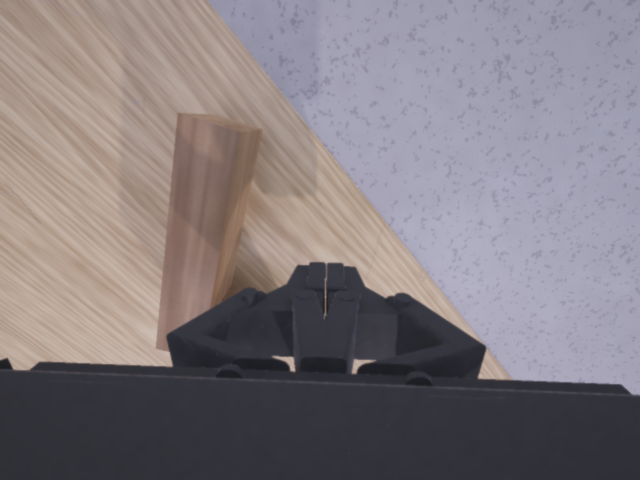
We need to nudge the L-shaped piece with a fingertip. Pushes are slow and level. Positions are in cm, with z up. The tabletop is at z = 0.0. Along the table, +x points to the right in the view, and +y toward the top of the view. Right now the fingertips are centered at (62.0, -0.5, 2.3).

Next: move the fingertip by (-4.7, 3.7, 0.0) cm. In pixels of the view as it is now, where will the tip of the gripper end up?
(177, 181)

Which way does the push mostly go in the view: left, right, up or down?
left

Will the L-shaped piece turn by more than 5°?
Yes.
